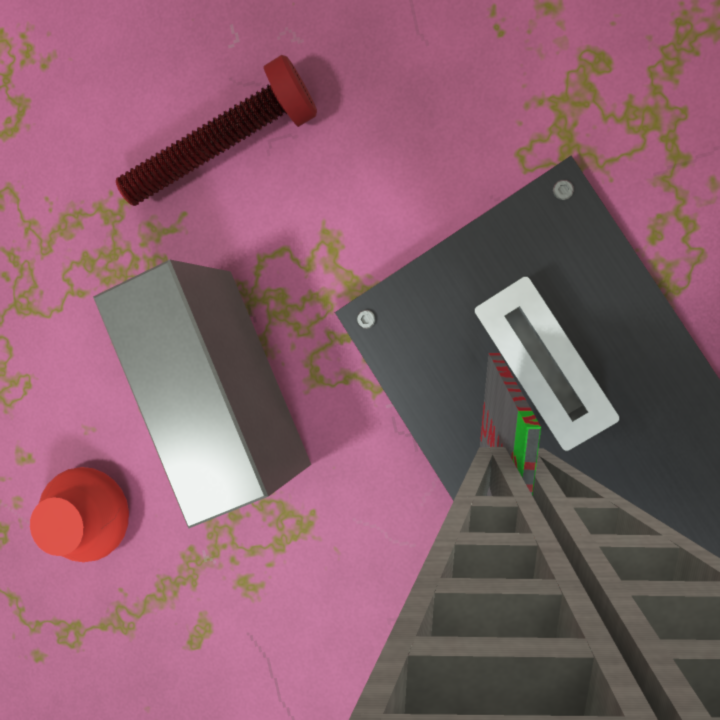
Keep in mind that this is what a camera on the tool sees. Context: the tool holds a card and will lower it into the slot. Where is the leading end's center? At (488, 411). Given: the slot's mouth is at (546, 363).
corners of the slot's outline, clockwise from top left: (503, 315), (519, 305), (588, 412), (572, 422)
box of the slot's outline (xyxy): [503, 305, 588, 422]
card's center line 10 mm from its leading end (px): (498, 434)
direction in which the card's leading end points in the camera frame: [-0.01, -0.35, 0.94]
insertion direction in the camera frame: [0.19, -0.05, 0.98]
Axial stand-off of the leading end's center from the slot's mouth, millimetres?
Can't tell exactly from nearly end-on: roughly 7 to 24 mm. A look from the side would help.
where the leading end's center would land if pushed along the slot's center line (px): (489, 405)
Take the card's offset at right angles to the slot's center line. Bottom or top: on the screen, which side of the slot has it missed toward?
bottom
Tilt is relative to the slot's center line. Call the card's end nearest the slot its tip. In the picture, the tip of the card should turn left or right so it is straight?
right
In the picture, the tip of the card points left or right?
left
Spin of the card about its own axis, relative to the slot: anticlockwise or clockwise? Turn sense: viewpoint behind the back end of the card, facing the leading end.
clockwise
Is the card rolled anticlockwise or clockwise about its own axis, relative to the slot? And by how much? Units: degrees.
36° clockwise
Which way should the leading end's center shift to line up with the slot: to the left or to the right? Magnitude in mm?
11.3 mm right
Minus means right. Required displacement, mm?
-11.3 mm
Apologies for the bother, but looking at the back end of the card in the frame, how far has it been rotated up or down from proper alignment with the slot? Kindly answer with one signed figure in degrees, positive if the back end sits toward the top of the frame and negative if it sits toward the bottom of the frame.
-18°
